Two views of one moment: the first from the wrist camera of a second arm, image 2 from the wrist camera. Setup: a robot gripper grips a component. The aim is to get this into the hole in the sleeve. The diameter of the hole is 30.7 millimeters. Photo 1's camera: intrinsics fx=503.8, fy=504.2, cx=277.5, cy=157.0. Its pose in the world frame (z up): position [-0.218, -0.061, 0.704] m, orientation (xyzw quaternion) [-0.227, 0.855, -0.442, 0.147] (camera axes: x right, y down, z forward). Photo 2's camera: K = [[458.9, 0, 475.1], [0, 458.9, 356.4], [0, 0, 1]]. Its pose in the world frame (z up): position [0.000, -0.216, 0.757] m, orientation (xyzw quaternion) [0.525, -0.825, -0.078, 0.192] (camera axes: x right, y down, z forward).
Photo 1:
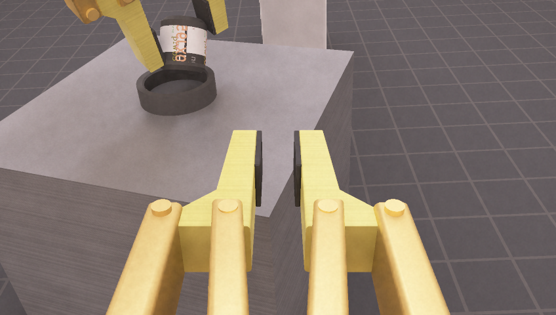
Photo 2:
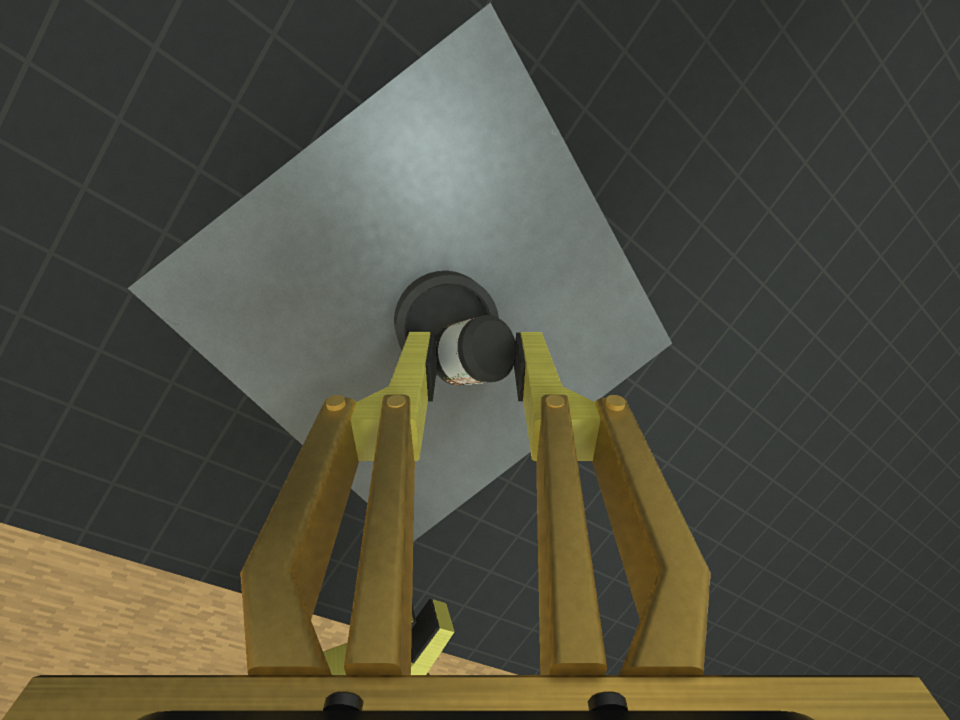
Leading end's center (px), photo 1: (182, 72)
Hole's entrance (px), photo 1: (175, 78)
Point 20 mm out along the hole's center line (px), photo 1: (168, 39)
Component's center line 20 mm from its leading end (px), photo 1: (183, 28)
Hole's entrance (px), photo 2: (448, 327)
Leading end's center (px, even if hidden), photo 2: (453, 355)
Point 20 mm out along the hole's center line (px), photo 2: (460, 344)
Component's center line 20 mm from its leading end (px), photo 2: (486, 349)
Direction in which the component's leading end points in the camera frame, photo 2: [-0.57, 0.10, 0.81]
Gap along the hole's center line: 6 mm
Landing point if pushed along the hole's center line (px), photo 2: (450, 349)
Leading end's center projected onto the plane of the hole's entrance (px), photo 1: (184, 84)
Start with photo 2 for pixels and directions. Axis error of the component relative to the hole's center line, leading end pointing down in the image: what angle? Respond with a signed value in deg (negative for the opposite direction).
21.6
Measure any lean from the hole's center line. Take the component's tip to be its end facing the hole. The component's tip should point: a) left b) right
b
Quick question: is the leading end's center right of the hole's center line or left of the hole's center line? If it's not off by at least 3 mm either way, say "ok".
ok
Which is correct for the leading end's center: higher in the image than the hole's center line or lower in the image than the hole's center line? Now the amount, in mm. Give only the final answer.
Lower, 9 mm
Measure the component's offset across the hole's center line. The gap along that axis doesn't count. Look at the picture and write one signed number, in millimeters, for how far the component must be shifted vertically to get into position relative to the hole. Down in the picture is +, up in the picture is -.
-9 mm
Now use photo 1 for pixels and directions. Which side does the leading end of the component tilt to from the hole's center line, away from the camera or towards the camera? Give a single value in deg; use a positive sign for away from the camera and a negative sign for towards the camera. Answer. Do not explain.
-30.0
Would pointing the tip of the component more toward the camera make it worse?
Yes
